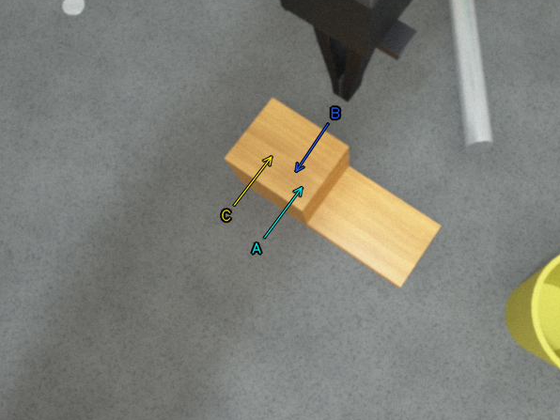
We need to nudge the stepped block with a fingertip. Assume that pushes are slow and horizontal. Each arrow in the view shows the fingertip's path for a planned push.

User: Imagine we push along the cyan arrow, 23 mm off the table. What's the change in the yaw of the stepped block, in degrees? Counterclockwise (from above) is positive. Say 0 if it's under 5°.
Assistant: 0
